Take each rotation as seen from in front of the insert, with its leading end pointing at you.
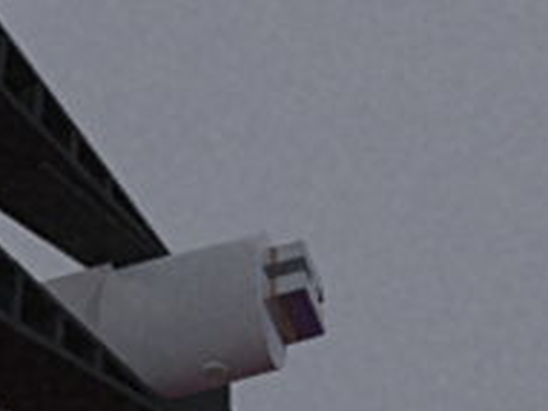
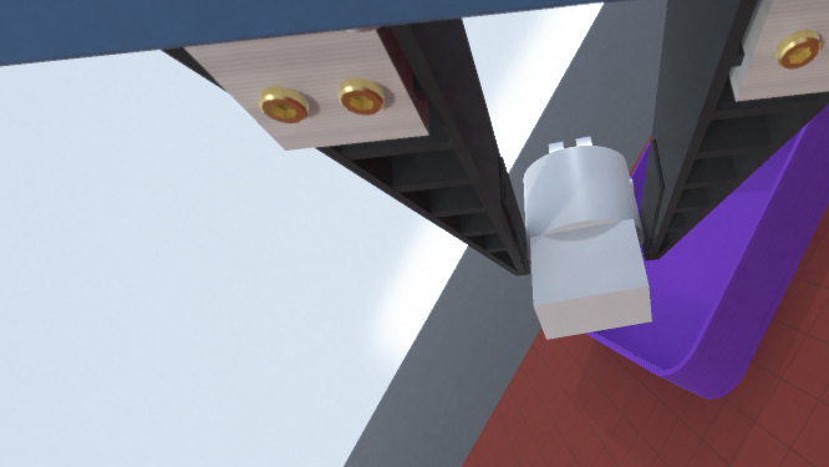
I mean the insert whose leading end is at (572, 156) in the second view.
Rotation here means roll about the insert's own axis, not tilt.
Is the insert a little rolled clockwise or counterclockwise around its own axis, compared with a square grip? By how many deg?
clockwise, 5°
